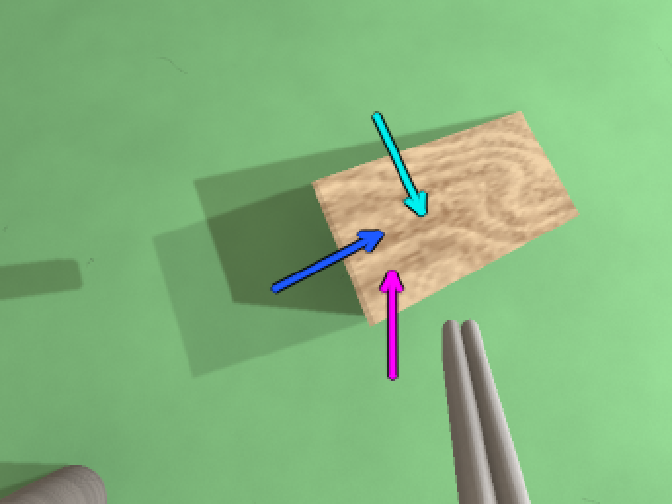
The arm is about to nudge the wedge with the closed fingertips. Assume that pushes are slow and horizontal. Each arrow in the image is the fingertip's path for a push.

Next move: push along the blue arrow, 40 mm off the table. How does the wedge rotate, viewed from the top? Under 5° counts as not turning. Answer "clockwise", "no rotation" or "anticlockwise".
no rotation

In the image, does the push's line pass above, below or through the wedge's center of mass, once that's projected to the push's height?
Through it

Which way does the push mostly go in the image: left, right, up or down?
right
